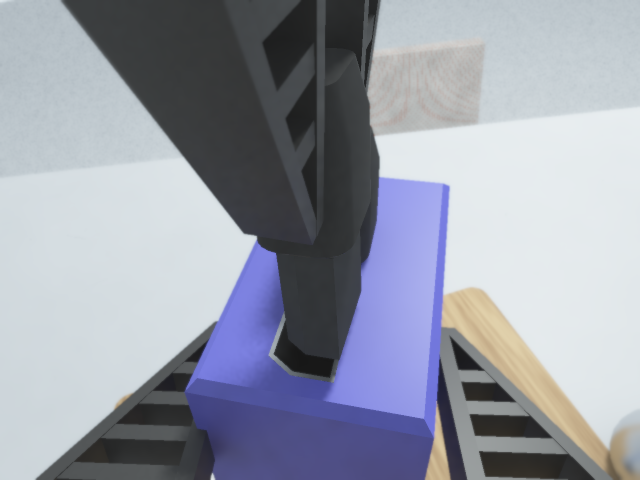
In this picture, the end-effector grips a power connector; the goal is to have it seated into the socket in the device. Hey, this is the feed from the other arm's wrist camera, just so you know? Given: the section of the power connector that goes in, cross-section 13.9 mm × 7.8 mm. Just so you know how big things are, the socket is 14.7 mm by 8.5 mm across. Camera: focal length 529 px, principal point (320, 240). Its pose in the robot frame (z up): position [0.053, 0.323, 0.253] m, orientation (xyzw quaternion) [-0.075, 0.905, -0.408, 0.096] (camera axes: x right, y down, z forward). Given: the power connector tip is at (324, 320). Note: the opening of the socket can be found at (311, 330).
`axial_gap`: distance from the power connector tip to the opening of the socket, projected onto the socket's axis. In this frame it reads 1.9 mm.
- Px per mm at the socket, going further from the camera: 5.4
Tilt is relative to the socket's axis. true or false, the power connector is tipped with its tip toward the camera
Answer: true
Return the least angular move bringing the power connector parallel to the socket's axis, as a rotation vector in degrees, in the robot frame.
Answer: [-4, -3, 0]
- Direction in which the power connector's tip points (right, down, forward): [0.06, 0.81, 0.59]
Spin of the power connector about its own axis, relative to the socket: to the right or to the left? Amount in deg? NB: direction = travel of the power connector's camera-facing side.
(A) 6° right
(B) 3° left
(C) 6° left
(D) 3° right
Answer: B
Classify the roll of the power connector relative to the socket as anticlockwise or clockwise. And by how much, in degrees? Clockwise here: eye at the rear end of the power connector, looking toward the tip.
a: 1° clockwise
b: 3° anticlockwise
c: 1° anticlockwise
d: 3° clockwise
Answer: d
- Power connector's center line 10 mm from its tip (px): (320, 265)
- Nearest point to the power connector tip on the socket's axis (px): (310, 322)
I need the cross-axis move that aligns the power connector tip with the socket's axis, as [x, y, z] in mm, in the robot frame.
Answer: [1.9, 0.8, 0.2]
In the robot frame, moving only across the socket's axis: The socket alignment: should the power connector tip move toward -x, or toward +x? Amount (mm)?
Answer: 1.9 mm +x
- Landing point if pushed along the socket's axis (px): (325, 328)
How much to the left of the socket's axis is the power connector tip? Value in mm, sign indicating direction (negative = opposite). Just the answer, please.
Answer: -2.0
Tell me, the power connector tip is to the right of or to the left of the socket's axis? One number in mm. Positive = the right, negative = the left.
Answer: +2.0
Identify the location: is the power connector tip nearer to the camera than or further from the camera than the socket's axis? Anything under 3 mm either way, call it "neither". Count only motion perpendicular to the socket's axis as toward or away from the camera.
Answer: neither
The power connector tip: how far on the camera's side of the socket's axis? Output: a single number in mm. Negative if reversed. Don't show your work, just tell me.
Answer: -0.3
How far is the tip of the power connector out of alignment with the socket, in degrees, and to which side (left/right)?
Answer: 2 degrees, right
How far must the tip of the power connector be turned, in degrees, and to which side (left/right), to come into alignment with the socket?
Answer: 2 degrees, left
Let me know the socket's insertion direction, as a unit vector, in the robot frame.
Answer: [0.08, 0.01, -1.00]
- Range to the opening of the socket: 7.8 cm
